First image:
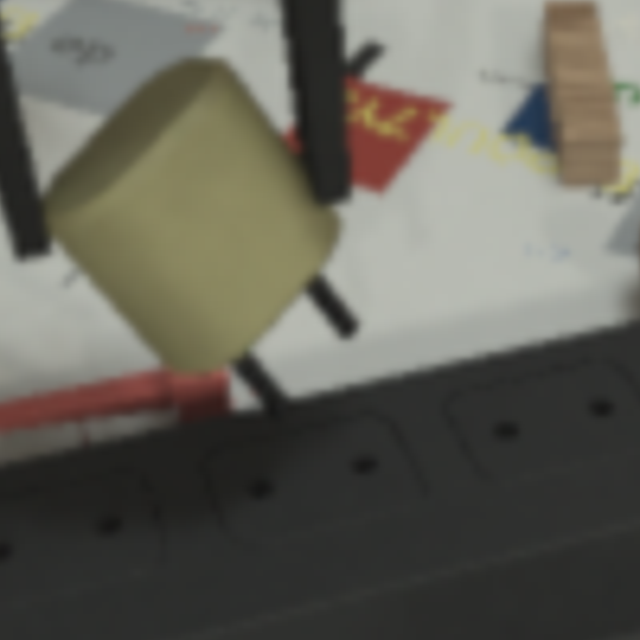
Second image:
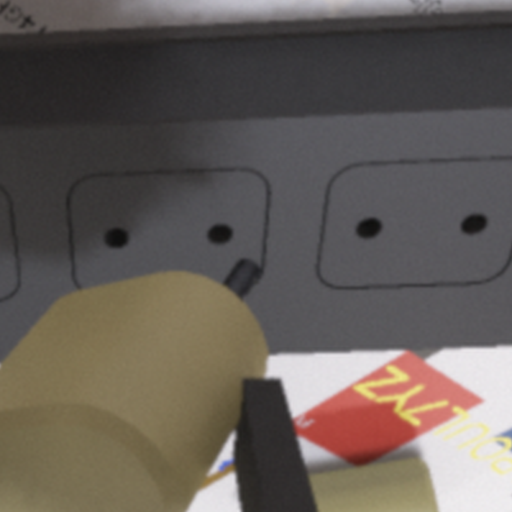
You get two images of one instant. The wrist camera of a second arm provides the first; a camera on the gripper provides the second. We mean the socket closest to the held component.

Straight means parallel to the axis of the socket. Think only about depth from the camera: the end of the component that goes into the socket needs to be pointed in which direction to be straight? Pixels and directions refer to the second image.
Toward the camera
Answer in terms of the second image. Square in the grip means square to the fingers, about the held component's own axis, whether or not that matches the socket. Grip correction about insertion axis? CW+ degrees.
+30°
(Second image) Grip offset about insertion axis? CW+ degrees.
-30°
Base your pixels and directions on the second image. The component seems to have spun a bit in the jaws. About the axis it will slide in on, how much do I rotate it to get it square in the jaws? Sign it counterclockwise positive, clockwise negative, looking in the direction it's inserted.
-30°
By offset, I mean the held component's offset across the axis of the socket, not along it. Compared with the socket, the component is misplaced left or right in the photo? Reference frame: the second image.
Right
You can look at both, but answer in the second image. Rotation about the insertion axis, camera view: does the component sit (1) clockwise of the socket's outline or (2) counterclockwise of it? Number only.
2
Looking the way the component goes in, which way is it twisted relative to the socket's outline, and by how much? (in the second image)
Counterclockwise, 28°
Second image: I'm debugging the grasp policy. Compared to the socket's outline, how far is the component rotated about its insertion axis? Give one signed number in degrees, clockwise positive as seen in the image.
-28°
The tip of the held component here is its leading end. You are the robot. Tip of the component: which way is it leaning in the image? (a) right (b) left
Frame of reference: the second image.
a
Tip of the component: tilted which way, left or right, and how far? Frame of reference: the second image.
26° to the right
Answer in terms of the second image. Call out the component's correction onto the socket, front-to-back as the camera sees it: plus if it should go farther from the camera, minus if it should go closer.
+4.7 mm
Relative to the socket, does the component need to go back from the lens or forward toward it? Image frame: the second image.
Back from the lens, 4.7 mm.
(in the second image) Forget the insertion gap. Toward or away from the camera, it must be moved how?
Away from the camera
